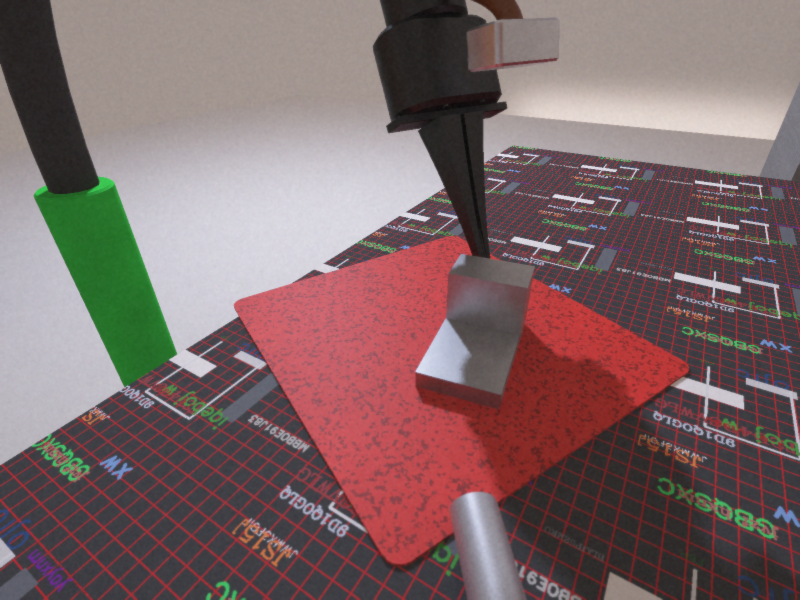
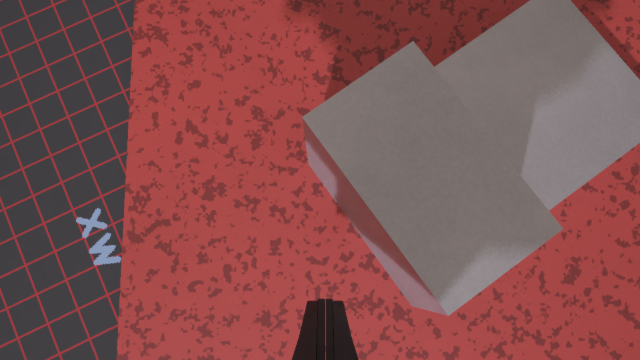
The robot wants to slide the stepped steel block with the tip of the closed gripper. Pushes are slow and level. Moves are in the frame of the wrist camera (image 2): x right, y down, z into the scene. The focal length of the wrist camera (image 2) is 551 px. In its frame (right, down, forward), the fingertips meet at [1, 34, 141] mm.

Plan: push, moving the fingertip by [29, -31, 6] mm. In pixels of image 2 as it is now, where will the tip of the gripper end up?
[435, 189]

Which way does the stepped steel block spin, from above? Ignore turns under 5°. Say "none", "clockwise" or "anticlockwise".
none

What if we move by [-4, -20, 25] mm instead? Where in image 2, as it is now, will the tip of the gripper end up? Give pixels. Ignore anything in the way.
[309, 224]

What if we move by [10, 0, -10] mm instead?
[368, 321]
